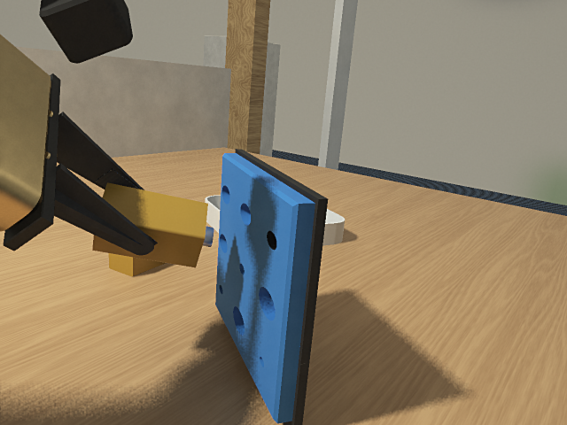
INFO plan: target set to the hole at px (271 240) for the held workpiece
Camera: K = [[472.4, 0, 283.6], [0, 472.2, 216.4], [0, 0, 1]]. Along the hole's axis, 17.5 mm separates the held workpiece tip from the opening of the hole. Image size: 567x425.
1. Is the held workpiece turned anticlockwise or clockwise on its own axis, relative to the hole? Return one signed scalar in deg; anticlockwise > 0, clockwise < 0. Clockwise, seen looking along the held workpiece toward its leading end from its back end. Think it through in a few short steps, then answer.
Across its leading end, its midline runs from [211, 245] to [212, 229]
Matched to the hole, that would run from [212, 240] to [211, 233]
So it's rolled about 28° clockwise
So: -28
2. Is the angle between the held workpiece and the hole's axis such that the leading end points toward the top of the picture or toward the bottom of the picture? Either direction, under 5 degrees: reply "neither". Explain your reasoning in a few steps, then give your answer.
Leading end at [212, 237]
30 mm back along its center line: [163, 228]
If it were straight, that would be at [162, 239]
The difference has a component of 11.2 px toward the top of the picture
At about 1.66 px/mm, that's 11.2 / 1.66 = 6.7 mm
Its back end leans asin(6.7 / 30) = 13° that way, so its leading end points toward the bottom of the picture
So: down
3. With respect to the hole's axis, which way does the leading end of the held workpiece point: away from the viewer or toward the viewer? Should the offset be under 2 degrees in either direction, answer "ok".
toward
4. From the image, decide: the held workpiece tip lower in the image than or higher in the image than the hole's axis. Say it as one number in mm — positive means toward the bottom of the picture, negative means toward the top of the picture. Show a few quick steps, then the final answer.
Leading end at [212, 237], hole at [271, 240]
Gap along the axis ≈ 17.5 mm
Pushed straight in, it lands at [239, 236]
Its miss has a component of 5.4 px toward the top of the picture
Scale that way ≈ 1.73 px/mm
Offset = 5.4 / 1.73 = 3.1 mm
So: -3.1
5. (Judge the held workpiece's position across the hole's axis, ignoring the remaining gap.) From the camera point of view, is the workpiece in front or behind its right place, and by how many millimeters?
Behind, 59.9 mm
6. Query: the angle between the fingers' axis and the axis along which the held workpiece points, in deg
43
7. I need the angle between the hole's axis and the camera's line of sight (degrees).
70
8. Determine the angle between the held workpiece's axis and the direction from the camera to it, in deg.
83
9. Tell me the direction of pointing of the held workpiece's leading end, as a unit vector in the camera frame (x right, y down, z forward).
[0.95, 0.20, 0.25]
